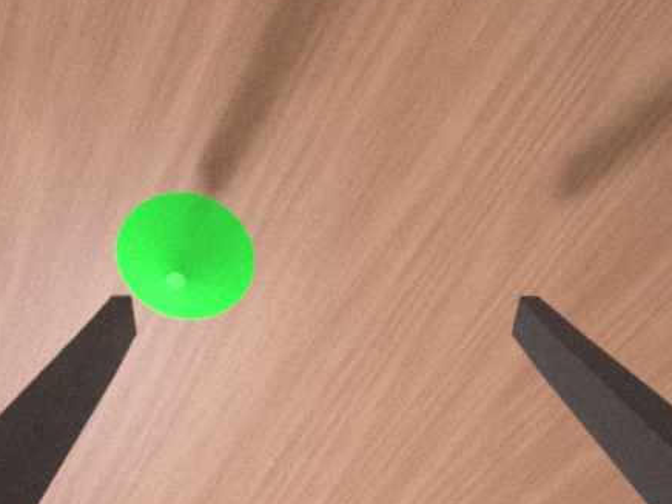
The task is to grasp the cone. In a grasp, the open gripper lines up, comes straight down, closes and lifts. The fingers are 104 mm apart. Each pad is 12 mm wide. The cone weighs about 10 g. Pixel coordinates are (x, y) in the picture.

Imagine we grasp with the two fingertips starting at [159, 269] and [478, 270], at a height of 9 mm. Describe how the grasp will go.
A finger hits the cone on the way in.
